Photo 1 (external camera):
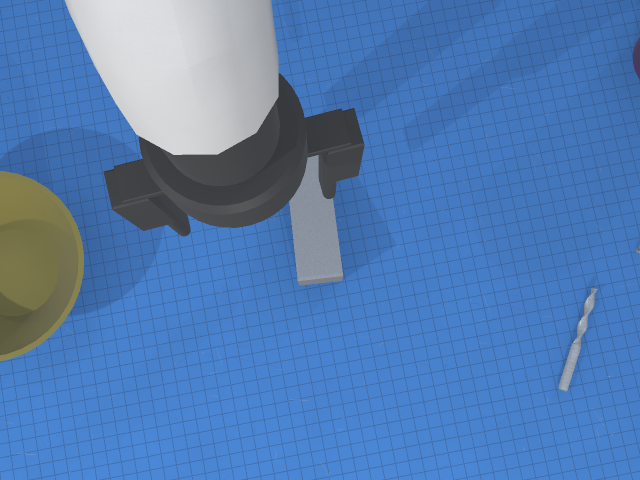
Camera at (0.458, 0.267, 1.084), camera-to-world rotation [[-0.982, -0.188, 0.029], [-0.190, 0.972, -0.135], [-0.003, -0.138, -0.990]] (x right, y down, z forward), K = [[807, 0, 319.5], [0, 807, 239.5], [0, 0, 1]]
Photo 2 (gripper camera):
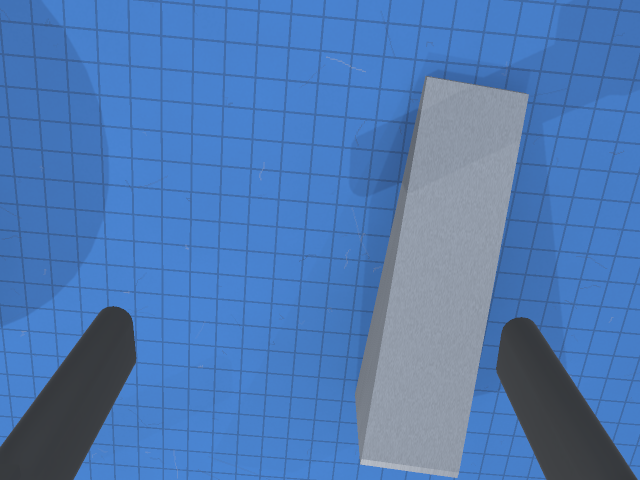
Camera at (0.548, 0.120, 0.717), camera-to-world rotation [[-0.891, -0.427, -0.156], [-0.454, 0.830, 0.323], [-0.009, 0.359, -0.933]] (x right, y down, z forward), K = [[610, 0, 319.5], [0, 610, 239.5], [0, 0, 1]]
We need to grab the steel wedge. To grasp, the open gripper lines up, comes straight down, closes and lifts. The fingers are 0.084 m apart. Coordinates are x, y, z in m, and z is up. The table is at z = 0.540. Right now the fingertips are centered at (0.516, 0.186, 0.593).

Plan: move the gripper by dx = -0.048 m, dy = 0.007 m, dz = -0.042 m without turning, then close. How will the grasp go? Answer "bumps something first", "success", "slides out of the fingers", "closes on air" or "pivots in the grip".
success
